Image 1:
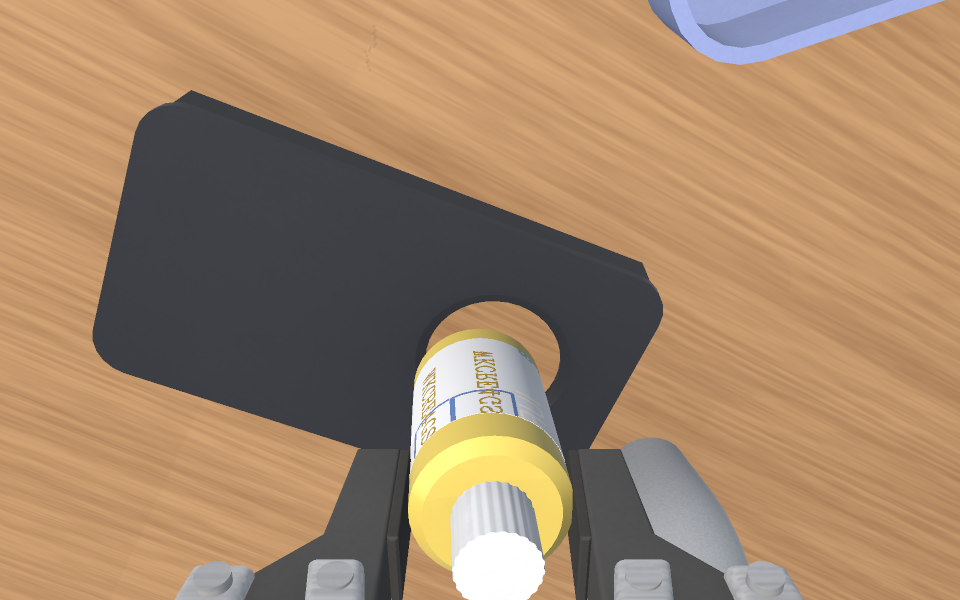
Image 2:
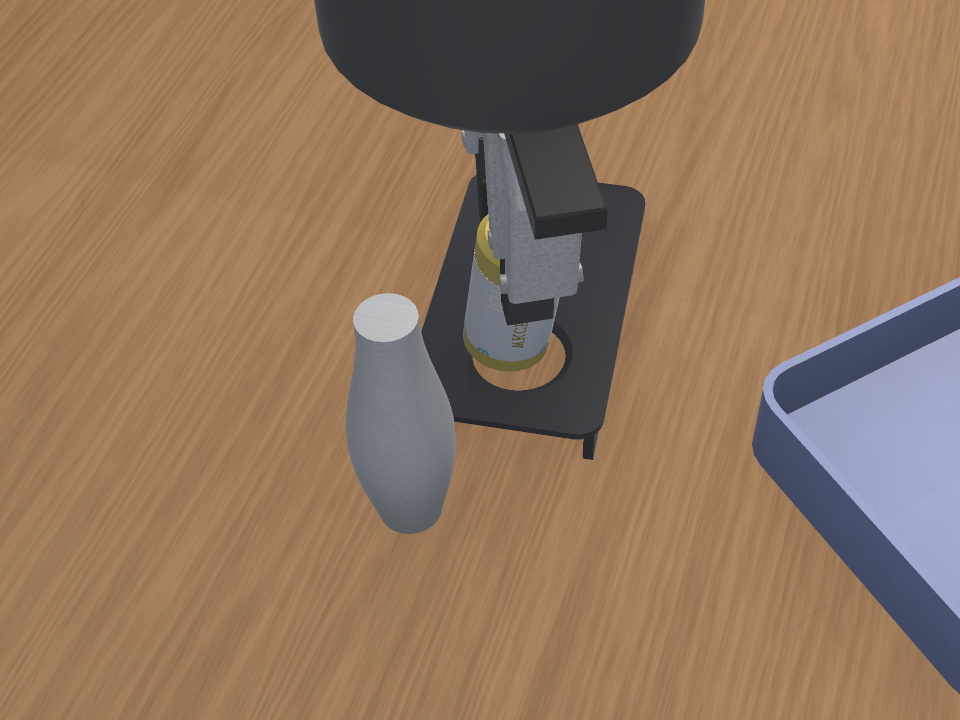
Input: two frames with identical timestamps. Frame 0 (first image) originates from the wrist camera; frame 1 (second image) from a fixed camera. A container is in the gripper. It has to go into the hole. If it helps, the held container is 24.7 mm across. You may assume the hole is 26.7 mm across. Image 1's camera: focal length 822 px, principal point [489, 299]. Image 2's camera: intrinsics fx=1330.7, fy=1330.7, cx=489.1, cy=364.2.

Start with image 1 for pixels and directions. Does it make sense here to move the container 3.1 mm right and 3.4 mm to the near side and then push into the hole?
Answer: No. Swing the container's back end 3.6° left and 7.1° to the far side, pivoting on its leading end. Then make that move, and push it straight in.
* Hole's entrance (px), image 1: [493, 364]
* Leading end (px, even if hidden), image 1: [476, 383]
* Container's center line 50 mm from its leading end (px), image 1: [495, 537]
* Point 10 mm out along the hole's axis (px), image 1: [493, 392]
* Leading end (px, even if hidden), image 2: [505, 341]
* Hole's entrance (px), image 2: [518, 351]
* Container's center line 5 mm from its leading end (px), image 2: [507, 330]
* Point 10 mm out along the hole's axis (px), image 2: [518, 328]
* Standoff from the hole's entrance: 1.6 mm
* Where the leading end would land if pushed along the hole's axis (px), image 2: [505, 345]
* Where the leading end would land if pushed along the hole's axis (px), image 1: [477, 378]
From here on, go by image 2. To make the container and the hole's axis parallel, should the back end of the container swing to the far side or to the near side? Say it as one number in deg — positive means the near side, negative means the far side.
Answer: -2.5
